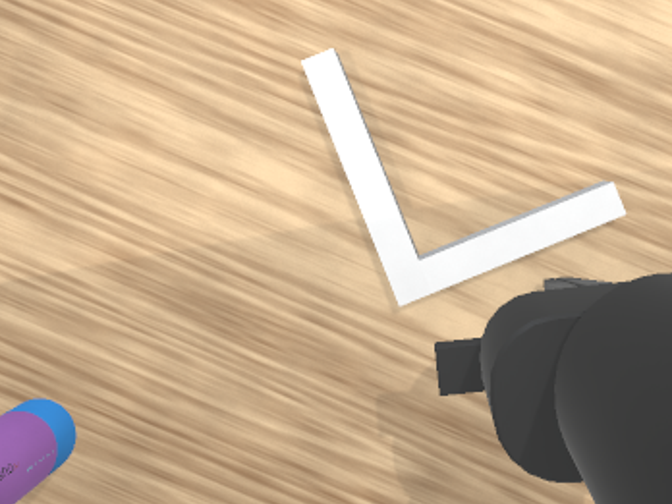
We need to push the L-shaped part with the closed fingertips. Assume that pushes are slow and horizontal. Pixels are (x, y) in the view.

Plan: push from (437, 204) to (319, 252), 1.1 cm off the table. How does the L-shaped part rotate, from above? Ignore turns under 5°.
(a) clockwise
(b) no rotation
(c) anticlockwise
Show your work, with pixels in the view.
In the view, it goes mostly left.
The center of mass is at (435, 202).
The push's line passes through the center of mass.
Pushing left, through the center of mass, slides it with almost no turn.
Answer: b
